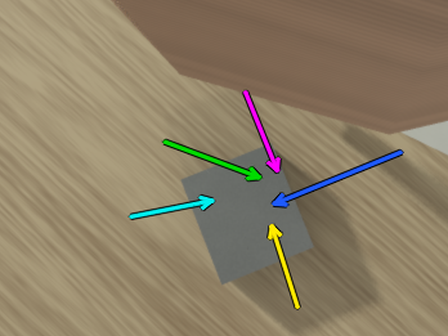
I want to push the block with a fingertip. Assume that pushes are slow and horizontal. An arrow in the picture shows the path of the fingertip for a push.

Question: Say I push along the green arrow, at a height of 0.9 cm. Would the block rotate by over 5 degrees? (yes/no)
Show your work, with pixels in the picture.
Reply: The push goes from (165, 141) to (259, 177).
In the picture, it goes mostly right.
The center of mass is at (248, 212).
The push's line passes above the center of mass.
Pushing right, above the center of mass, turns it clockwise.
Answer: yes
